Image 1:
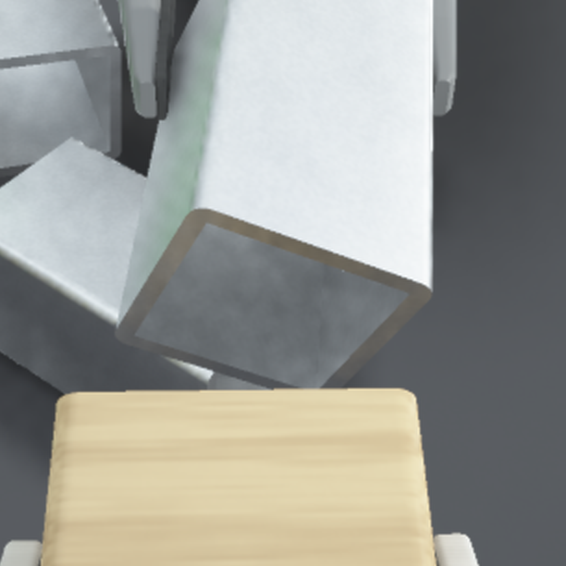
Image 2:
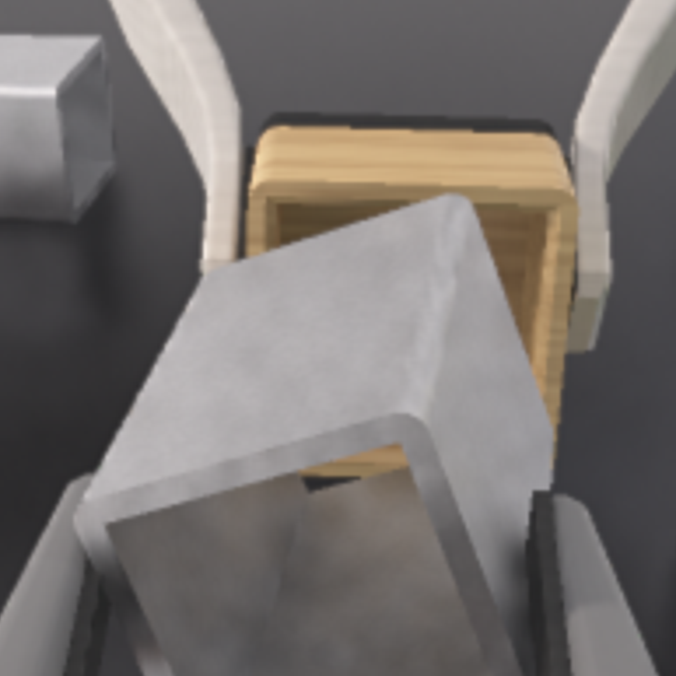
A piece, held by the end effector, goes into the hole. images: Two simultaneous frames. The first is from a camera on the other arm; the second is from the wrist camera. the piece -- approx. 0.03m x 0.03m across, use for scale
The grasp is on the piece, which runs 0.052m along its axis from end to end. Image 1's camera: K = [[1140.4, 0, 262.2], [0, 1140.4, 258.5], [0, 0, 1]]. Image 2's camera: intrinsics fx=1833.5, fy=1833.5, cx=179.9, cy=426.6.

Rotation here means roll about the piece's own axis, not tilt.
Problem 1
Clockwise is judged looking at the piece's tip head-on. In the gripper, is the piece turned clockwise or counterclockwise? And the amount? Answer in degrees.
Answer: Clockwise, 23°

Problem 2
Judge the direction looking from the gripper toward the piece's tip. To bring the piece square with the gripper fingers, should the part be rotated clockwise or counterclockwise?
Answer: Clockwise

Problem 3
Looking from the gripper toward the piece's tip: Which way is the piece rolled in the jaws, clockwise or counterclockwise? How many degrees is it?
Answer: Counterclockwise, 23°

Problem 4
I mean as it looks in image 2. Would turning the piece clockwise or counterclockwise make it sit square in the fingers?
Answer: Clockwise

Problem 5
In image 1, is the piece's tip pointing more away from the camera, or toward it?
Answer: Toward
